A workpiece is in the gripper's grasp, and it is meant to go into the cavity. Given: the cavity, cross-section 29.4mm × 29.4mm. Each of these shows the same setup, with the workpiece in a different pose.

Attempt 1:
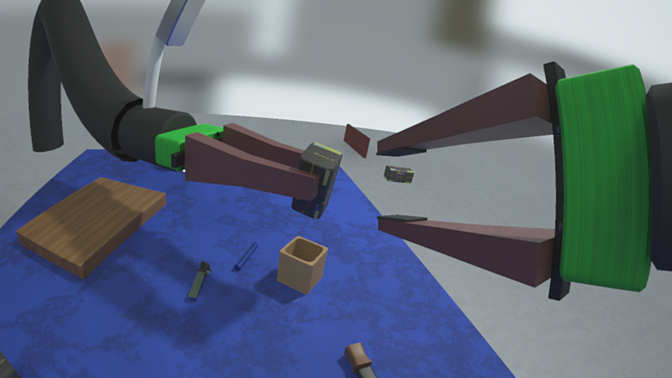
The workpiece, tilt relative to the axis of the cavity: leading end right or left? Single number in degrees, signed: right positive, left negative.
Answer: -3
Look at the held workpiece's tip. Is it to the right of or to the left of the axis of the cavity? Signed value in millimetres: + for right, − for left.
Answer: -1.2
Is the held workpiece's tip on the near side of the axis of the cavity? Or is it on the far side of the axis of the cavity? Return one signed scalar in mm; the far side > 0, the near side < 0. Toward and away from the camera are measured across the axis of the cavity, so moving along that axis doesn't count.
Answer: +1.7
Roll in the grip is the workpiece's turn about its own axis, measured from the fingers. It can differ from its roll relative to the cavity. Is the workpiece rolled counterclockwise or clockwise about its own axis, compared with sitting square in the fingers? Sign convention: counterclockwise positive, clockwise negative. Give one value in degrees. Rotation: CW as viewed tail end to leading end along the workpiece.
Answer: +3
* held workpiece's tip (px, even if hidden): [309, 205]
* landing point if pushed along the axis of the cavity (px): [303, 248]

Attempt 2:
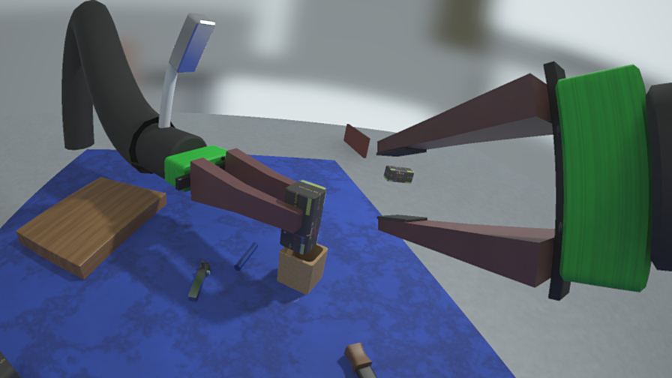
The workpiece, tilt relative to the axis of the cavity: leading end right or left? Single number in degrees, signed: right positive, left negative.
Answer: 0
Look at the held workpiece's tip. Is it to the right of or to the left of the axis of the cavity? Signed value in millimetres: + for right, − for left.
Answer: -6.1
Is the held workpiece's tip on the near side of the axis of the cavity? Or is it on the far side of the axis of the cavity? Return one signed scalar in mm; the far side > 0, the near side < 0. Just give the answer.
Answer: -6.6
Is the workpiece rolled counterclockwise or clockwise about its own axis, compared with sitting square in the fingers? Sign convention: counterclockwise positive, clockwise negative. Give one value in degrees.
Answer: +2
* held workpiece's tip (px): [298, 243]
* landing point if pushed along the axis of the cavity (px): [297, 252]

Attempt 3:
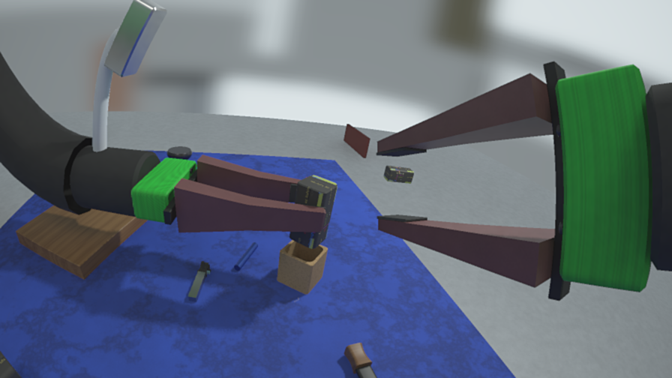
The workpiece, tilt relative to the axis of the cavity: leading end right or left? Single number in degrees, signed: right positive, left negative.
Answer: -1
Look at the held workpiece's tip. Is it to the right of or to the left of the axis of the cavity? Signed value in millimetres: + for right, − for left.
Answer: +1.4
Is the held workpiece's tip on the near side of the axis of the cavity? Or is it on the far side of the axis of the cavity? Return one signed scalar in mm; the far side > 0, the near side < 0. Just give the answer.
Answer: -2.2
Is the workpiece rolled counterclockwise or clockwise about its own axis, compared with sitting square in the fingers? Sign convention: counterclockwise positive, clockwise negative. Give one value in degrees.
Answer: -31
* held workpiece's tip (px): [307, 238]
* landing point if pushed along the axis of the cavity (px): [305, 251]

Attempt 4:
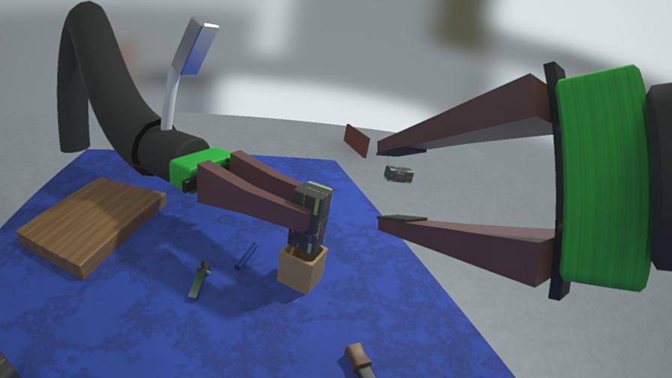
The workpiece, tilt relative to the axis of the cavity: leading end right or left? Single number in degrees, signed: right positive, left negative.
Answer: 0
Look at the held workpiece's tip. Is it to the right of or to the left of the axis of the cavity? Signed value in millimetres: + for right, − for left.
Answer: 0.0
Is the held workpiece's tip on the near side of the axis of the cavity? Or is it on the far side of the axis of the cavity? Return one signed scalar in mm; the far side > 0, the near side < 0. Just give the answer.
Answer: 0.0
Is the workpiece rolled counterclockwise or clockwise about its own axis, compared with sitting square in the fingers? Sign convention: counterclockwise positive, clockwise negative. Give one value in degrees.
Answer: 0
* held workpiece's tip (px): [305, 242]
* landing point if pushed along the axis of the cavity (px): [304, 249]

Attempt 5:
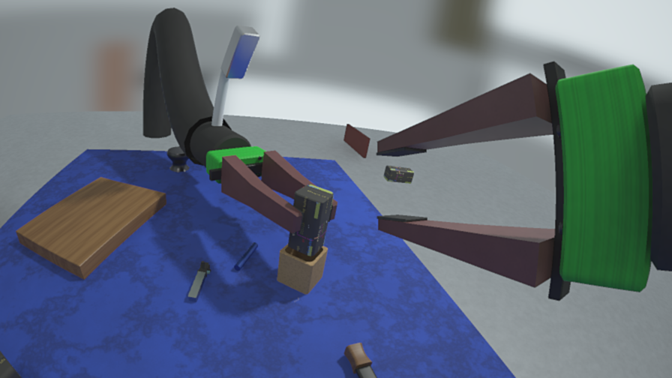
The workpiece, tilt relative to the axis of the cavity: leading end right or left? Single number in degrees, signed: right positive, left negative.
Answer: 0
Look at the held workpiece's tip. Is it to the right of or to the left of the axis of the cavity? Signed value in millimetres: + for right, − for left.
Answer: +0.8
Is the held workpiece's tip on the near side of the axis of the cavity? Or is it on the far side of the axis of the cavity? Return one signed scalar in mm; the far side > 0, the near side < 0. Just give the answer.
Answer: +0.7
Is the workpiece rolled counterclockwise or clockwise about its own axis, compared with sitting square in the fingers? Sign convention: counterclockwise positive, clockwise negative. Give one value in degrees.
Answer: +21
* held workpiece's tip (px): [305, 245]
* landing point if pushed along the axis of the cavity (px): [305, 249]

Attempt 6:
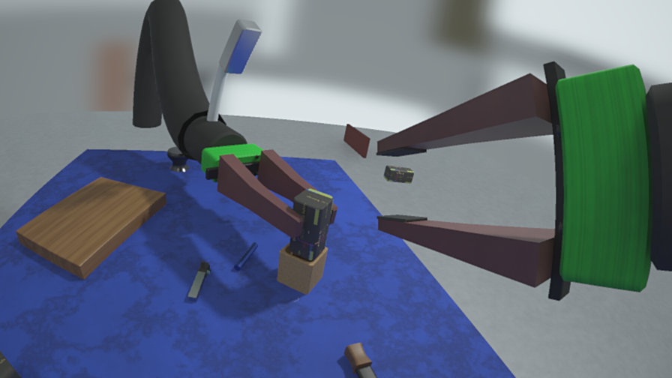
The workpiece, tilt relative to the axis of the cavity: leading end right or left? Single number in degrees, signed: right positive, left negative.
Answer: +2
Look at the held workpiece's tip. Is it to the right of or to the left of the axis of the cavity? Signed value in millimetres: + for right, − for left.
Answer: +2.6
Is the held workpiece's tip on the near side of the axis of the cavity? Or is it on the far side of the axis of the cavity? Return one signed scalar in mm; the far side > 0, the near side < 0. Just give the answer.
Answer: -1.0
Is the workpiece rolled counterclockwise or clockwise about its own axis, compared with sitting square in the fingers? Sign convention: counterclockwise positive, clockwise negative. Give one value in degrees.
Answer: +18
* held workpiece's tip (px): [307, 248]
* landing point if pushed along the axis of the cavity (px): [307, 250]

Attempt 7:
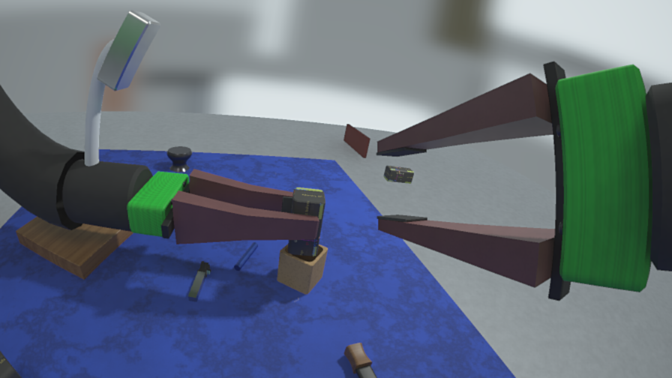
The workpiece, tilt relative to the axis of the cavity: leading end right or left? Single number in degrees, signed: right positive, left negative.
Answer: +1
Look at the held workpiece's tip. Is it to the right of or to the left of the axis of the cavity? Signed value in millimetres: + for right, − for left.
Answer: -2.1
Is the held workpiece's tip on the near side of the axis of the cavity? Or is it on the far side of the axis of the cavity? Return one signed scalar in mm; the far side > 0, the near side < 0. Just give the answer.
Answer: +0.8
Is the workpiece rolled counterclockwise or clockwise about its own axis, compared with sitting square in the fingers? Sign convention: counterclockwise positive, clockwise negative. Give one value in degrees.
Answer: -4
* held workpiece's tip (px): [302, 247]
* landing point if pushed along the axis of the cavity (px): [302, 248]

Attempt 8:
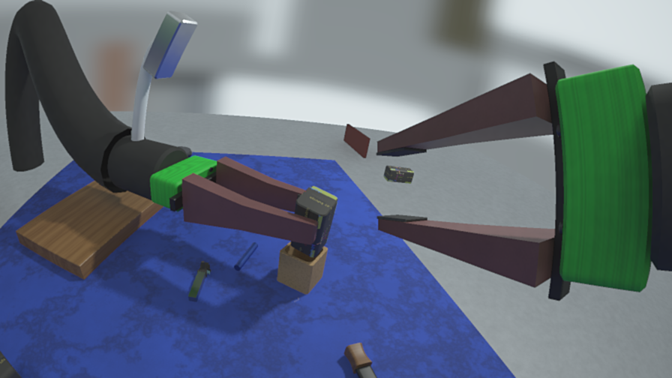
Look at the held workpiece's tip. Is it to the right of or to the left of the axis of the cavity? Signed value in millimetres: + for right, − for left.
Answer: +3.0
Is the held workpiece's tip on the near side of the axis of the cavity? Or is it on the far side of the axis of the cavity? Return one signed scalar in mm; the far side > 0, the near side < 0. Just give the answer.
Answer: -1.2
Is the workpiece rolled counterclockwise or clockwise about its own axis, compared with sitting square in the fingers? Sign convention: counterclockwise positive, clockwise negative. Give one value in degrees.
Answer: -10
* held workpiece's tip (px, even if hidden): [308, 242]
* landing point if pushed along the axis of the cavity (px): [307, 251]
